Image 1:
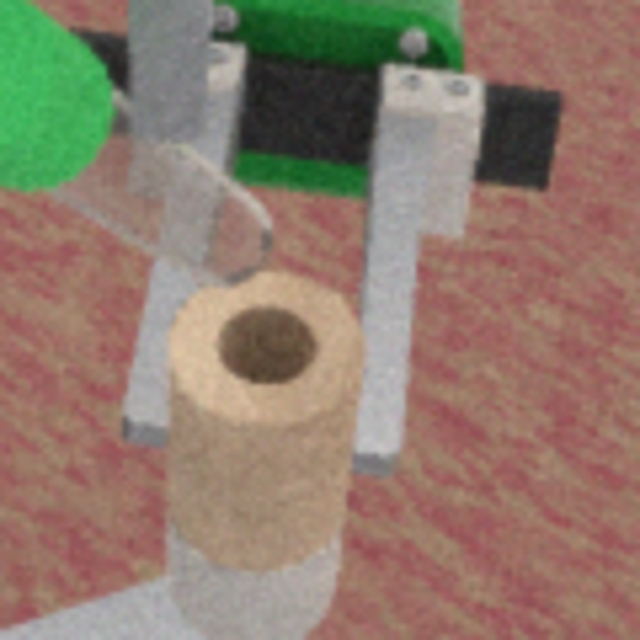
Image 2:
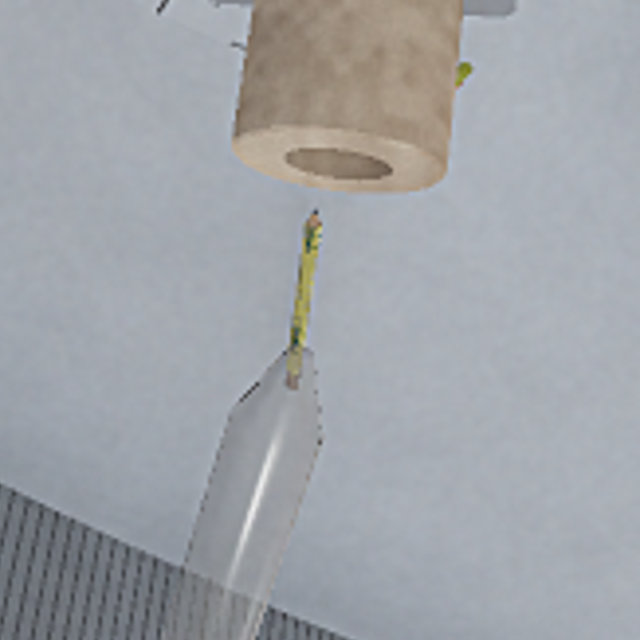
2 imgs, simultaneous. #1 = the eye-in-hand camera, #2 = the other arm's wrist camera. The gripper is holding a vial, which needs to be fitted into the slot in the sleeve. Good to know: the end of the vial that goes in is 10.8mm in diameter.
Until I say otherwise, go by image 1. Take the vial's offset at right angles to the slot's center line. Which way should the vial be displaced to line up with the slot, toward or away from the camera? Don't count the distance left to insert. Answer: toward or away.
away
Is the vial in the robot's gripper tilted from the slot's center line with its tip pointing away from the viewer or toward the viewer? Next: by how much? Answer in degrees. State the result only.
away, 30°
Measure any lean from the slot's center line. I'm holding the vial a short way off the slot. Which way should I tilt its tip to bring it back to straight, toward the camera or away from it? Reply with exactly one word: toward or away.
toward
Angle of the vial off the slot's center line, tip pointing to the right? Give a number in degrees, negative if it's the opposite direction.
17
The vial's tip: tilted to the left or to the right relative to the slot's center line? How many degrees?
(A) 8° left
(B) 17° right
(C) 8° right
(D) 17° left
B
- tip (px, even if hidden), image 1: (251, 255)
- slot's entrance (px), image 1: (266, 345)
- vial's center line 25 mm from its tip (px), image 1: (176, 205)
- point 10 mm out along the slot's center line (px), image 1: (270, 291)
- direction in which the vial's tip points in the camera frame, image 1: [0.28, 0.25, 0.93]
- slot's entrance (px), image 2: (338, 164)
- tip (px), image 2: (301, 350)
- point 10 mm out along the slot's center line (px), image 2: (327, 252)
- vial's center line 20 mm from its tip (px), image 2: (252, 498)
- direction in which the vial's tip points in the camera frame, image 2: [0.34, -0.93, -0.16]
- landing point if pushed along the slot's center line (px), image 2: (323, 172)
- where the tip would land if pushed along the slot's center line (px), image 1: (245, 368)
